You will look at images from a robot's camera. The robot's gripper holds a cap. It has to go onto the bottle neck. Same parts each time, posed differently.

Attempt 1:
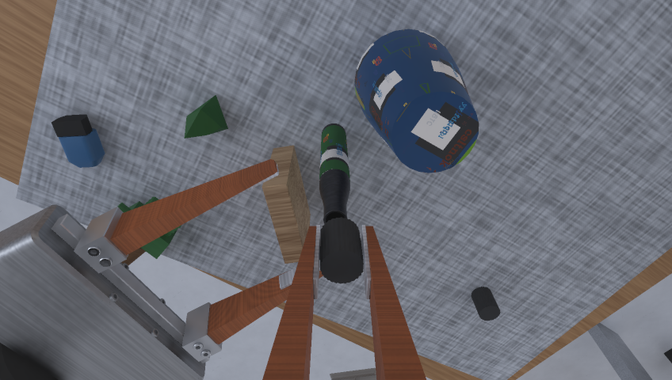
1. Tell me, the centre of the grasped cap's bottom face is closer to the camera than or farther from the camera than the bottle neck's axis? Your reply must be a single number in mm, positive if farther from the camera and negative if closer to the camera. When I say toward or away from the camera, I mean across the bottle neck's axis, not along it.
1

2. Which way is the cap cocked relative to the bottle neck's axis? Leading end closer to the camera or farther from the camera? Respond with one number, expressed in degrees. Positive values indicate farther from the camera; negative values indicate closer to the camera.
0

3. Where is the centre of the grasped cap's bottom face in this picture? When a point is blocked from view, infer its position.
[339, 233]

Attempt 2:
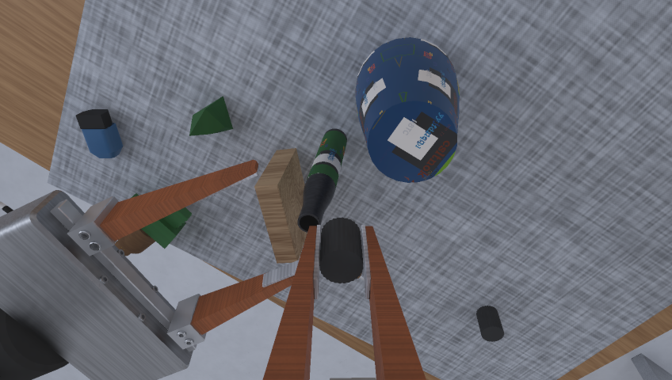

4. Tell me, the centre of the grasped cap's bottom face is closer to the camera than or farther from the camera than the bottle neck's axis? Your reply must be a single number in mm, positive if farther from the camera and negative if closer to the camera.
-6

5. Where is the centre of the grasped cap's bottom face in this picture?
[340, 233]

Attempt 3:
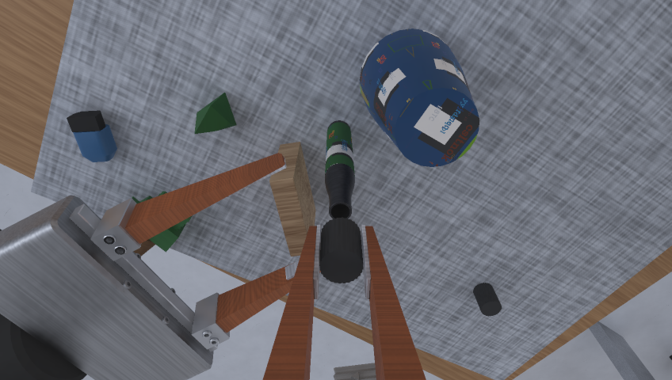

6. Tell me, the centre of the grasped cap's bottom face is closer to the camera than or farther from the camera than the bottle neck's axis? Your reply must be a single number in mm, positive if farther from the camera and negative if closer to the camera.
0

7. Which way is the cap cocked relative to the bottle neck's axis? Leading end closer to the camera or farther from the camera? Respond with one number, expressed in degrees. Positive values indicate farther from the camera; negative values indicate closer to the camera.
0

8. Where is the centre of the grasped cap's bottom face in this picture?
[340, 233]
